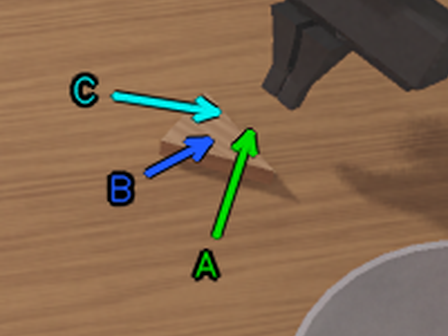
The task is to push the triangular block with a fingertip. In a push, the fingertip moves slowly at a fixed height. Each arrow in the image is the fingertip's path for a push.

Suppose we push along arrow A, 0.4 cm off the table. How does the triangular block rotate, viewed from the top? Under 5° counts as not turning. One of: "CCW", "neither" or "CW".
CCW
